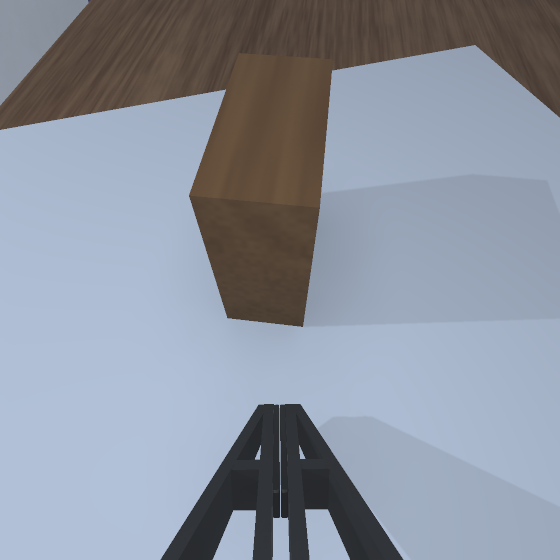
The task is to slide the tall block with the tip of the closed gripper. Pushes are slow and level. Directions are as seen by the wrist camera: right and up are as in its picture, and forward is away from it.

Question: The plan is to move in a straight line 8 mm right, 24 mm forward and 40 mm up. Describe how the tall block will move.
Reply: It slides, and turns counterclockwise by about 10° (seen from above).

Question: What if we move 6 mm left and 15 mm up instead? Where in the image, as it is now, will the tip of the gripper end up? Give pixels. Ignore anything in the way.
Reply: (259, 366)

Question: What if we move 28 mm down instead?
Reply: (279, 503)

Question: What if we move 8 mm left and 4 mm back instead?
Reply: (253, 419)
